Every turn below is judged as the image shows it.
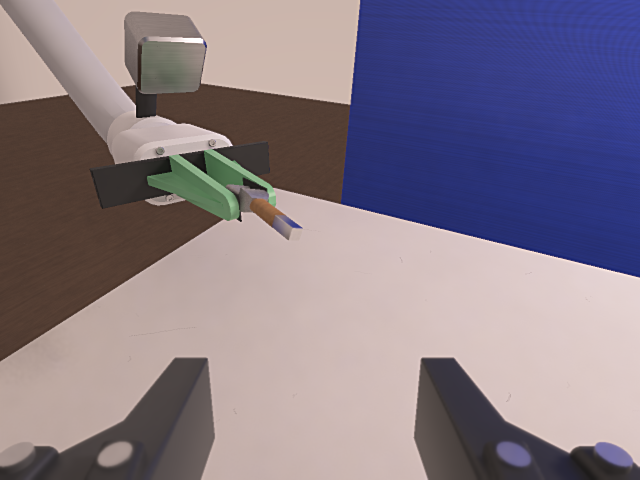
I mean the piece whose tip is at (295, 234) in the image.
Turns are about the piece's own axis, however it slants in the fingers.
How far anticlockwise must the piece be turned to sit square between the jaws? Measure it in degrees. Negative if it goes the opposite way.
17
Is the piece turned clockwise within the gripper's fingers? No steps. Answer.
Yes
